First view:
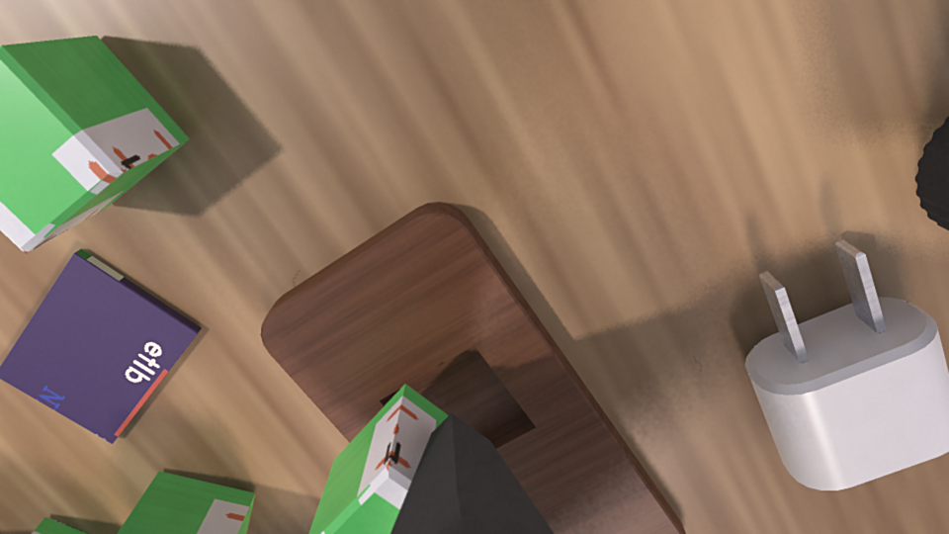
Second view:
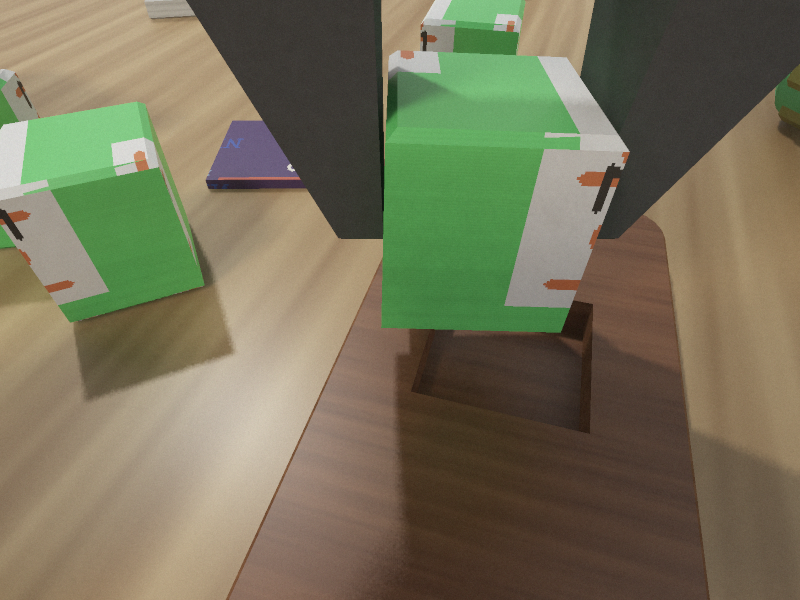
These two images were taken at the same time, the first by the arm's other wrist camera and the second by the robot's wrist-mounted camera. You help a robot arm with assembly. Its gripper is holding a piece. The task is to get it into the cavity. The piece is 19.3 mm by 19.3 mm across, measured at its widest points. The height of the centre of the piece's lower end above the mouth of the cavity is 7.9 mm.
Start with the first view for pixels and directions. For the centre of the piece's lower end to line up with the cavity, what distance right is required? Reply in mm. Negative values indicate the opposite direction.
+7.1
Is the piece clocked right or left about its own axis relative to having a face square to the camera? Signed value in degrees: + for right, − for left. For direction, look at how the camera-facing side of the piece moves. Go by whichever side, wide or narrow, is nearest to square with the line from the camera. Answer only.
+32
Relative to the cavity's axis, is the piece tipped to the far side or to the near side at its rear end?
Near side
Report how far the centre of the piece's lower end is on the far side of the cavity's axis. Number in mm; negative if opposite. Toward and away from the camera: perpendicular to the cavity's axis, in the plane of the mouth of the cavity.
+2.7
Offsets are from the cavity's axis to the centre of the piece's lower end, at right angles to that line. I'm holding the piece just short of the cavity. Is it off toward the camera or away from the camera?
It's off away from the camera.
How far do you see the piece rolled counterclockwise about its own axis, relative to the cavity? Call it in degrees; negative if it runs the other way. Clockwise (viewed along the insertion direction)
+16
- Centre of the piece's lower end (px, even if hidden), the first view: (414, 451)
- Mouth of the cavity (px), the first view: (458, 414)
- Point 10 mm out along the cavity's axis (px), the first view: (456, 450)
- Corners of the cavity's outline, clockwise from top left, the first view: (379, 400), (474, 345), (536, 427), (444, 476)
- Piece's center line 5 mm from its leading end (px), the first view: (411, 469)
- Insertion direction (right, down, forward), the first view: [0.00, -0.38, 0.92]
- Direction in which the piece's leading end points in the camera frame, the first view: [0.00, -0.33, 0.94]
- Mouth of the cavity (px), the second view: (508, 344)
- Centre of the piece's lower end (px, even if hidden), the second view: (462, 276)
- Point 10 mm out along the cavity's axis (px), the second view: (522, 289)
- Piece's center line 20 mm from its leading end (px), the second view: (488, 118)
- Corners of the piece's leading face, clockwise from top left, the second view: (391, 231), (521, 236), (548, 331), (389, 327)
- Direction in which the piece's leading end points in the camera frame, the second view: [-0.04, 0.72, 0.69]
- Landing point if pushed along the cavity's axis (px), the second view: (457, 319)
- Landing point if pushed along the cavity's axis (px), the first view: (418, 423)
